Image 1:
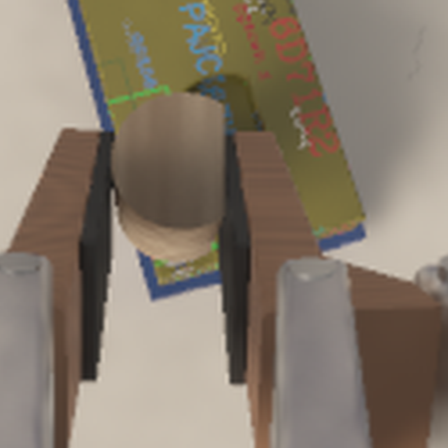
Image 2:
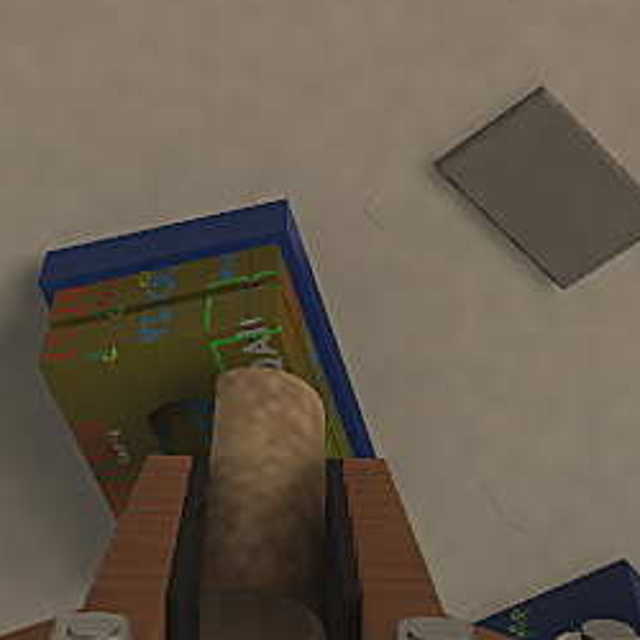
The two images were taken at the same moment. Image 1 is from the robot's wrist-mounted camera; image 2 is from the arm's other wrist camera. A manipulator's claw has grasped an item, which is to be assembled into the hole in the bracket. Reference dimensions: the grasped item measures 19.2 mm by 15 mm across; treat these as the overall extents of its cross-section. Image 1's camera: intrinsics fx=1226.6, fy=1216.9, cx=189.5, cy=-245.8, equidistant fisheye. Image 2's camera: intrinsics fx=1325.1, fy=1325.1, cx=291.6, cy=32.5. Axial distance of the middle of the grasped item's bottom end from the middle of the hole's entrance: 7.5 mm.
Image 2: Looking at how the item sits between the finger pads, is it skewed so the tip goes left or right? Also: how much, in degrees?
Right, 1 degree
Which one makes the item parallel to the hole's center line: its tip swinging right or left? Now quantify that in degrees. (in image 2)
Left, 1 degree
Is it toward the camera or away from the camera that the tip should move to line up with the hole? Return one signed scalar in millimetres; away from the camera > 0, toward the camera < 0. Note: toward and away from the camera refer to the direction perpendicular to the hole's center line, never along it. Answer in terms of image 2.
+14.8
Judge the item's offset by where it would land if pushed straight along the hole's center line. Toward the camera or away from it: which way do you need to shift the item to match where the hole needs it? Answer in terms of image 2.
Away
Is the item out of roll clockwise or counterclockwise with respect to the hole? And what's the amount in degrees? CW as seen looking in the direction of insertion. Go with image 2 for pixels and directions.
Clockwise, 17 degrees
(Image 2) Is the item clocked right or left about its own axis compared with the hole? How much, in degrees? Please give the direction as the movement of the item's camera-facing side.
Right, 17 degrees
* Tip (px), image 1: (175, 204)
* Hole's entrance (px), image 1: (227, 128)
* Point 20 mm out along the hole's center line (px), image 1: (234, 102)
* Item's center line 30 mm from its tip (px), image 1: (181, 166)
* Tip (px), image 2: (256, 415)
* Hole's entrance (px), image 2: (199, 447)
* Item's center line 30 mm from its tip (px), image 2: (247, 606)
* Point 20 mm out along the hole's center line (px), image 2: (190, 558)
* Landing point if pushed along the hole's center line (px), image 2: (257, 377)
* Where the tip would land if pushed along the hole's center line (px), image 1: (175, 210)
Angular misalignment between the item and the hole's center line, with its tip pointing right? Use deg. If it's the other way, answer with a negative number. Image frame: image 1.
-1
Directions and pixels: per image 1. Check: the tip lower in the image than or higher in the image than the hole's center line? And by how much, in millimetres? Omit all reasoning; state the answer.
Lower, 14.4 mm
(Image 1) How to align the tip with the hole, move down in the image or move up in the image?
Up
